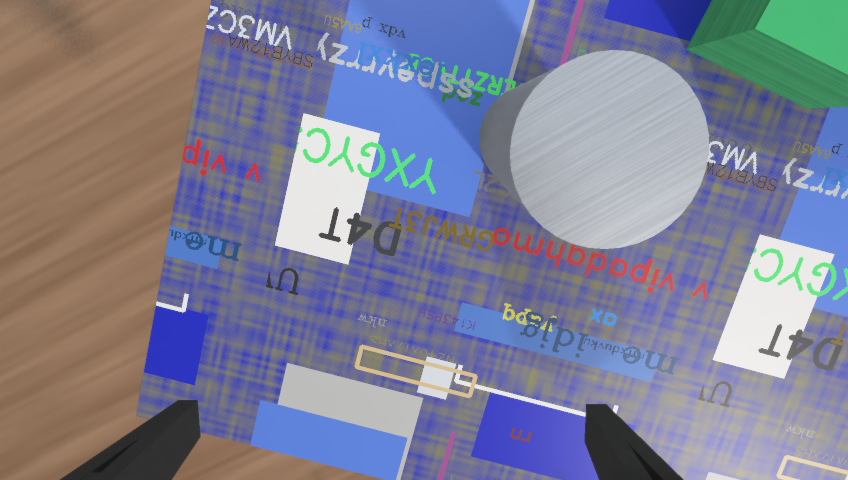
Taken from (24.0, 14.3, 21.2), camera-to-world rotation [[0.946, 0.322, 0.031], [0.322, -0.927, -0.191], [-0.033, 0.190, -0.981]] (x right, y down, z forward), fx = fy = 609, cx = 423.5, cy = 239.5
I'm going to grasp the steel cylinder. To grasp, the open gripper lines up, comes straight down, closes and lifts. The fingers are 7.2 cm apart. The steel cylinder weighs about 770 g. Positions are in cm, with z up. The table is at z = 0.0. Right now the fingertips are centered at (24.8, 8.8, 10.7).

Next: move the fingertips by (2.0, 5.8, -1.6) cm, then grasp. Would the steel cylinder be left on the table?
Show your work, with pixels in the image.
Open fingertips: (405, 153) and (779, 152)
Their height above the table: 9.1 cm
Way in: clear.
The fingers overlap it by 0.8 cm from their tips.
Width at the pads: 3.5 cm
Once gripped, the pads press on it head-on.
Weight: about 770 g
Center of mass: (558, 143), 0.1 cm horizontally from the middle of where it's gripped
The pads can hold that.
Answer: No.

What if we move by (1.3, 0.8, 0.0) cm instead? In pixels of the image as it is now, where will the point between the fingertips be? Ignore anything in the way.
(470, 403)

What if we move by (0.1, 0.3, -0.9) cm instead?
(404, 391)

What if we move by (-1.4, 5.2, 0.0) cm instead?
(407, 124)

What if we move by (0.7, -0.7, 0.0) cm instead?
(413, 464)

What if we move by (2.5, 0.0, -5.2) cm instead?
(495, 357)

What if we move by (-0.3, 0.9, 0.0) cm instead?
(388, 370)

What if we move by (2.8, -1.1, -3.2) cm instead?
(495, 433)

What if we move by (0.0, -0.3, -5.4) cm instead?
(404, 334)
